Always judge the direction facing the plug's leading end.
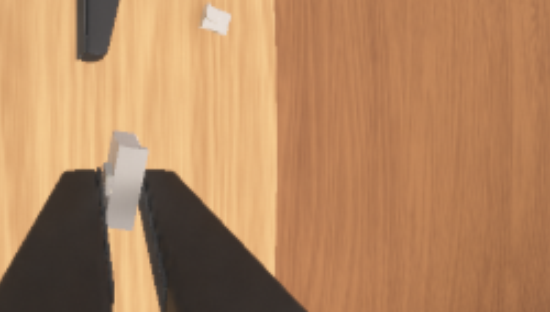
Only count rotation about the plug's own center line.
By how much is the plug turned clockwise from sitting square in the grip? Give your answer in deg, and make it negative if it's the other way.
-9
